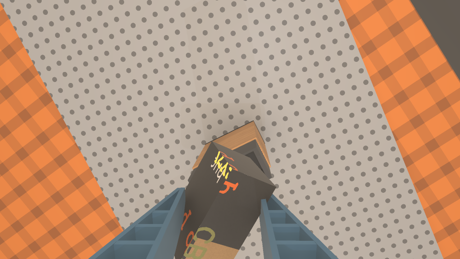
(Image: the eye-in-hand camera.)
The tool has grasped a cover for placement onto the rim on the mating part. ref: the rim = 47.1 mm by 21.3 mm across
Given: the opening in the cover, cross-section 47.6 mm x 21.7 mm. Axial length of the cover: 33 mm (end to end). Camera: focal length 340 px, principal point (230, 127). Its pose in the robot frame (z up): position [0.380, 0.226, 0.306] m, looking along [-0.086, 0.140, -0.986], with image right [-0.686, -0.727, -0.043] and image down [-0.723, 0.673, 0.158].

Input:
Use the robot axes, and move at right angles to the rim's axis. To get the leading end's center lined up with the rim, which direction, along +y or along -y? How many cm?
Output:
-y, 0.45 cm
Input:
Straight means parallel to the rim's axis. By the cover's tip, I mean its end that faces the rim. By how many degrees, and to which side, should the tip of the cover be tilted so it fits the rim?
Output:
22° to the right
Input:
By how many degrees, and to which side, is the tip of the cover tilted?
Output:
22° to the left
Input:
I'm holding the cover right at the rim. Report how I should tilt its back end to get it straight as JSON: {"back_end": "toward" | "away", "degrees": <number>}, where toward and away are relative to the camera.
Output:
{"back_end": "toward", "degrees": 5}
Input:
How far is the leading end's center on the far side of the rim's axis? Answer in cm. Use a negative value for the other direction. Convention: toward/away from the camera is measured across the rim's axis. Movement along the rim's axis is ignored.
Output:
-0.14
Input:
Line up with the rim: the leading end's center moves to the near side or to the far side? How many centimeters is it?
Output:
Far side, 0.14 cm
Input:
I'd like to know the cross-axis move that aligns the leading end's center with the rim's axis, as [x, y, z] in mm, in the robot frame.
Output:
[-9.2, -4.5, 0.0]
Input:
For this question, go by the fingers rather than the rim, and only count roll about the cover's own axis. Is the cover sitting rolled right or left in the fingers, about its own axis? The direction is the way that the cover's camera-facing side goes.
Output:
Right
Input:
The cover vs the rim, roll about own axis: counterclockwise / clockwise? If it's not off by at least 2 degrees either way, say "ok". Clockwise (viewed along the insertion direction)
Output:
Counterclockwise
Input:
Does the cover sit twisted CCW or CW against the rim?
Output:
It sits twisted 34° CCW.
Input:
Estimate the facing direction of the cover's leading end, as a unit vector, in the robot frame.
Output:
[0.36, 0.14, -0.92]
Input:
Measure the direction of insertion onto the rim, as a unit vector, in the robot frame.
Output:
[0.00, 0.00, -1.00]
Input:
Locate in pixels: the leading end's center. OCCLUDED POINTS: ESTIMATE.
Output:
(208, 190)
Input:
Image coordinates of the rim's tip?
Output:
(229, 179)
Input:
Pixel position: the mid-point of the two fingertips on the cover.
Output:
(221, 198)
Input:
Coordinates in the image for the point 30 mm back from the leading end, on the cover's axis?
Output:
(225, 222)
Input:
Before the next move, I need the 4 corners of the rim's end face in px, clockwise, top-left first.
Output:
(187, 180), (256, 147), (272, 177), (203, 209)
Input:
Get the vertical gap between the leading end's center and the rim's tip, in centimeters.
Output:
3.01 cm
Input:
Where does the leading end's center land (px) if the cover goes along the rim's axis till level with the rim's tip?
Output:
(213, 173)
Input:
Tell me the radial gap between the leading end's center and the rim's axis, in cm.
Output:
1.03 cm
